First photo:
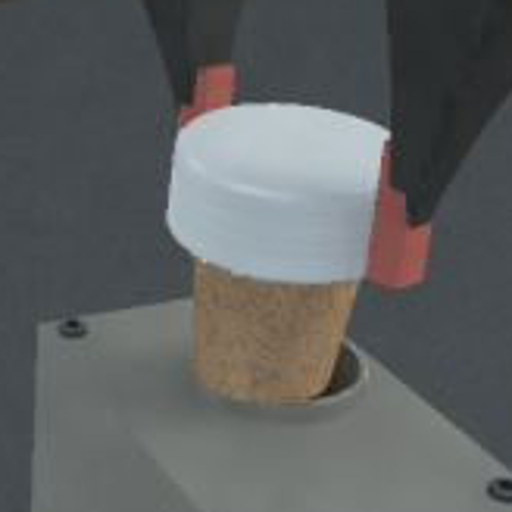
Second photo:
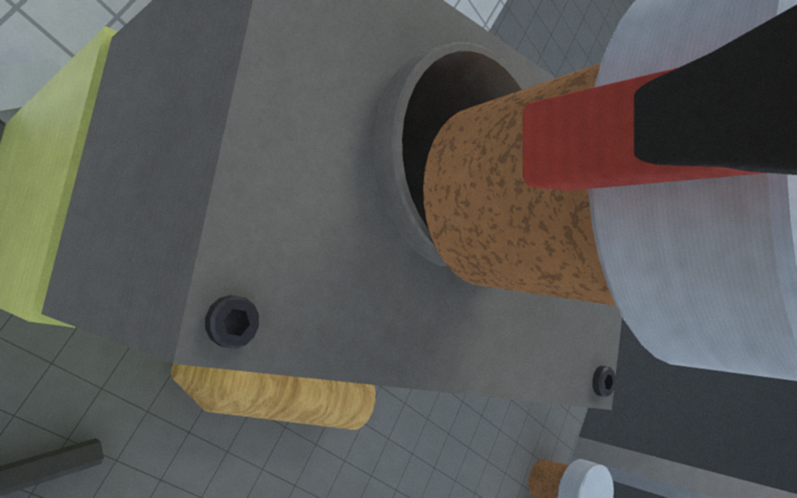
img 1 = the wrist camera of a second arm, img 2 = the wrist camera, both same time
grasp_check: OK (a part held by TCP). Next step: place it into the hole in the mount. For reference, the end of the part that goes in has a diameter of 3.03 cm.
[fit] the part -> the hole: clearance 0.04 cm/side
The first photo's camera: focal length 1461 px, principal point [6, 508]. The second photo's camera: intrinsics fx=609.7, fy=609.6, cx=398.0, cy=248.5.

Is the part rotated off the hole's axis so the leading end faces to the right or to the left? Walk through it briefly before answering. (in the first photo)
Leading end at [260, 367]
30 mm back along its center line: [284, 224]
If it were straight, that would be at [279, 222]
The difference has a component of 4.7 px to the right
At about 5.58 px/mm, that's 4.7 / 5.58 = 0.8 mm
Its back end leans asin(0.8 / 30) = 2° that way, so its leading end points to the left
Final answer: left

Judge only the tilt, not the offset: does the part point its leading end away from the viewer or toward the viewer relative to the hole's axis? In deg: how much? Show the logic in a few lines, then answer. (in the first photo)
If it were straight, the part would be seen about 61° from end-on
It's seen about 60° from end-on
Its back end leans 61 - 60 = 1° toward the viewer, so its leading end points away from the viewer
Final answer: away, 1 degree

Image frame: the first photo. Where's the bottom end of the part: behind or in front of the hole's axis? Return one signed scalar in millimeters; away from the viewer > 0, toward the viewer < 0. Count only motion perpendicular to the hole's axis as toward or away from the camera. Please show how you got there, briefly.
The first photo: leading end at [260, 367], hole at [280, 359]
The second photo: leading end at [486, 197], hole at [479, 155]
Let g be the gap along the axis, d the offset away from the first photo's camera, and s the offset to the right in the first photo
s ≈ -3.7 mm
In the first photo it looks -1.9 mm out along the axis: 0.88 g + 0.48 d = -1.9
In the second photo it looks 6.3 mm across the axis (down is positive): -0.85 d - 0.52 s = 6.3
Solving: g = 0.6 mm, d = -5.1 mm
Final answer: -5.1
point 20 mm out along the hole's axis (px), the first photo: [294, 266]
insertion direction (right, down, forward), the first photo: [-0.02, 0.82, 0.57]
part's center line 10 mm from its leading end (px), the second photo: [542, 192]
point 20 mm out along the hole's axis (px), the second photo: [599, 137]
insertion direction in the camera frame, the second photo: [-0.65, 0.00, 0.76]
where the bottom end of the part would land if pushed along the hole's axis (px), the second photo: [483, 197]
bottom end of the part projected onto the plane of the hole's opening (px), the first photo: [259, 369]
